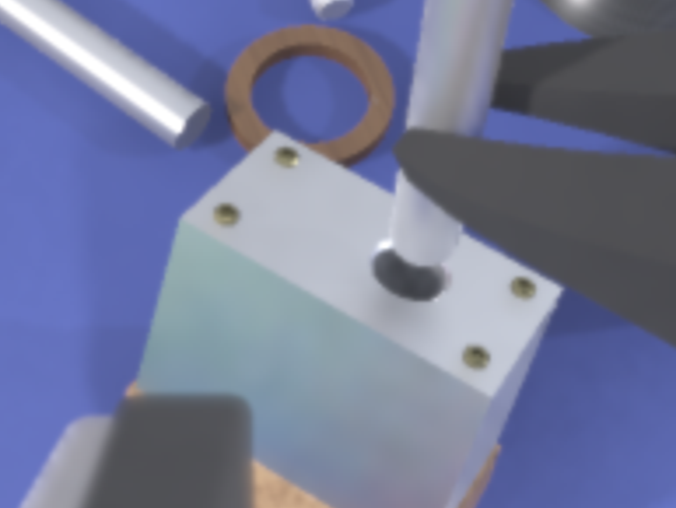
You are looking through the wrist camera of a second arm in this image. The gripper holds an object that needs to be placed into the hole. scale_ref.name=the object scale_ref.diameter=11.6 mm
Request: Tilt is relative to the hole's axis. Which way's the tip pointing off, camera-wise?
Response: Away from the camera.

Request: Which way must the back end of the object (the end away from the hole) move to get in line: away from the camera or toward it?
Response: Away from the camera

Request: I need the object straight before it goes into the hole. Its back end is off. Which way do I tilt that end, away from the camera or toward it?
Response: Away from the camera.

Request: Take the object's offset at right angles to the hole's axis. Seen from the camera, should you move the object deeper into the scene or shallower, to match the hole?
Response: Deeper

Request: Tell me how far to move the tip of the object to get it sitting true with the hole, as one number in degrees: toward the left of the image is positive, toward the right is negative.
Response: 4.7°

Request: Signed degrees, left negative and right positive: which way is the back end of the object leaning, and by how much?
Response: -4.7°
